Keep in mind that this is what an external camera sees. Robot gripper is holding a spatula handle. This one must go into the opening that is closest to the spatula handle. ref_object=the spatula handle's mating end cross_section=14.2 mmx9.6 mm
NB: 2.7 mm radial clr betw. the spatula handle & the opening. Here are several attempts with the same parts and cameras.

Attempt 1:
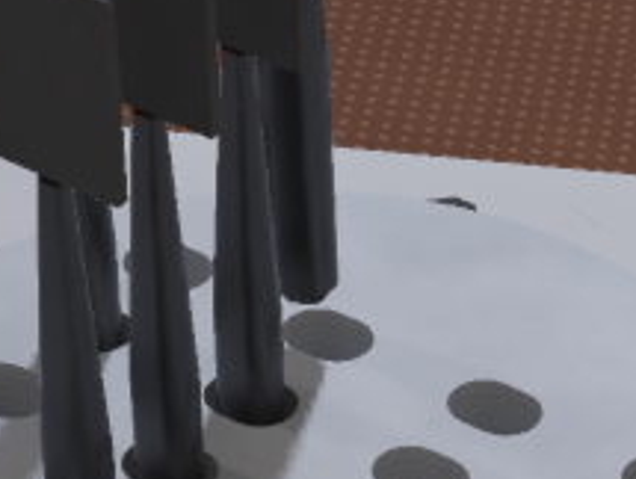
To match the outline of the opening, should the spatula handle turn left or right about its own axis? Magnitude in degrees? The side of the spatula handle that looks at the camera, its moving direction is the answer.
left, 22.1°
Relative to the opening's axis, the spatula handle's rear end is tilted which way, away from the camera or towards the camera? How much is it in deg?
away, 0.2°
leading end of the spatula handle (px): (304, 295)
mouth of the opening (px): (327, 334)
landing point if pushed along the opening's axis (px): (305, 330)
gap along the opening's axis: 9 mm

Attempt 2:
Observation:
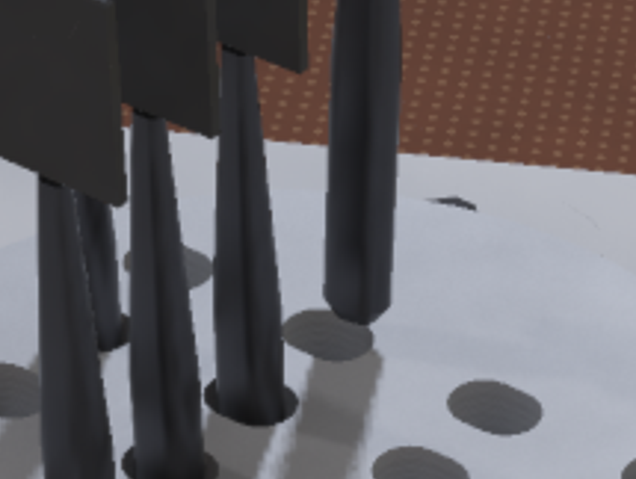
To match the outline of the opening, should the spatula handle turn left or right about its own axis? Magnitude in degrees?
left, 7.8°
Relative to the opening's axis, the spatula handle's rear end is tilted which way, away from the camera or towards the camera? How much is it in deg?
away, 5.1°
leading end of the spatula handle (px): (356, 315)
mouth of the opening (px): (327, 334)
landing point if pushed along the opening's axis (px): (356, 334)
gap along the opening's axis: 5 mm

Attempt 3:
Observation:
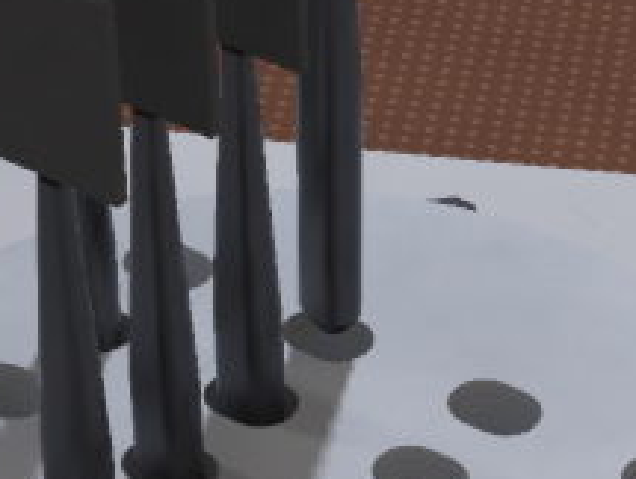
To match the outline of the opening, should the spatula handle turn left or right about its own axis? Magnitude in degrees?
right, 12.5°
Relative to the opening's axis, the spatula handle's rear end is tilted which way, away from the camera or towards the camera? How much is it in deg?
away, 1.5°
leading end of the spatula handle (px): (329, 323)
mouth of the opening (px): (327, 334)
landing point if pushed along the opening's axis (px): (330, 332)
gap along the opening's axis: 2 mm

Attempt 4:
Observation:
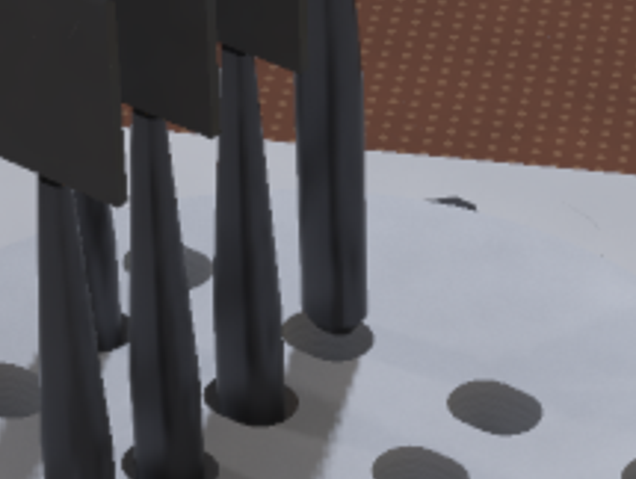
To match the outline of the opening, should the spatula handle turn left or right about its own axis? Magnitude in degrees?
0.0°
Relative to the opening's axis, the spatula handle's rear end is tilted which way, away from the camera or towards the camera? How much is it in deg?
towards, 0.1°
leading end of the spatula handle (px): (334, 324)
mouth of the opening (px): (327, 334)
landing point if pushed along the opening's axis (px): (334, 330)
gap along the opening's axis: 1 mm

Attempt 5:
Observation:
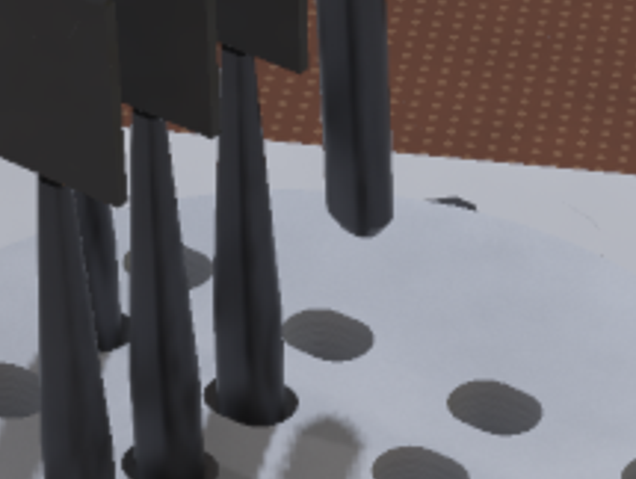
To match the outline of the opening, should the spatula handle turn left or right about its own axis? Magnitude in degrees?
right, 3.8°
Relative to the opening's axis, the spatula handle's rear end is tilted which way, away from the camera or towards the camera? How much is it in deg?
towards, 2.3°
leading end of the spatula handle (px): (360, 226)
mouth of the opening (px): (327, 334)
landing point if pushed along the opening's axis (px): (361, 339)
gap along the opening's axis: 28 mm

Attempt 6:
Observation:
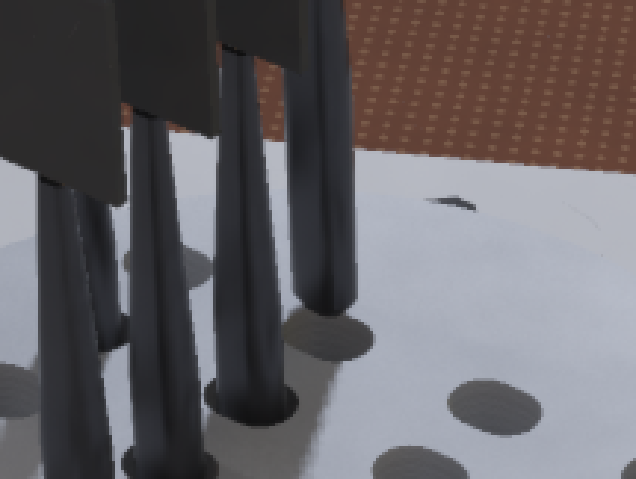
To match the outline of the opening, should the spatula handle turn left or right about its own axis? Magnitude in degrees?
left, 1.2°
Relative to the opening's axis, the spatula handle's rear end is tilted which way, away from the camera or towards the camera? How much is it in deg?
towards, 2.9°
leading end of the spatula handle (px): (325, 306)
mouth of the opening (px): (327, 334)
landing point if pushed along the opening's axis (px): (325, 308)
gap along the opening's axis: 0 mm

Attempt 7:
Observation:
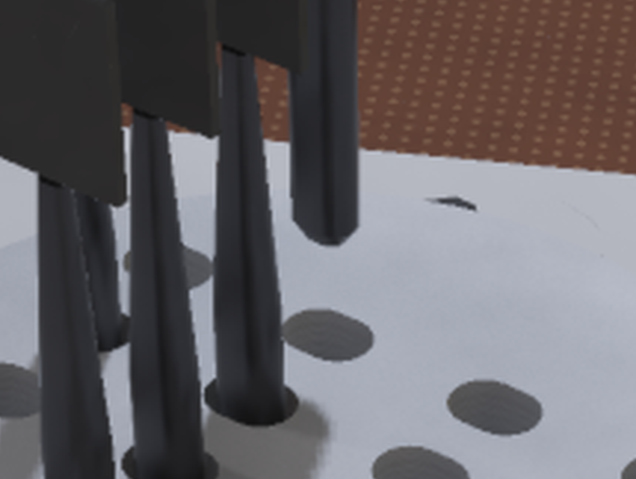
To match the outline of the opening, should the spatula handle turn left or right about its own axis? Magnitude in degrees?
0.0°
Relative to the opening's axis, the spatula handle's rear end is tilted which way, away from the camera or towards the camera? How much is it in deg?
0.0°
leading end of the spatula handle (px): (325, 236)
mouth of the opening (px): (327, 334)
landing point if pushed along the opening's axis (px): (327, 334)
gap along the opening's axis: 24 mm
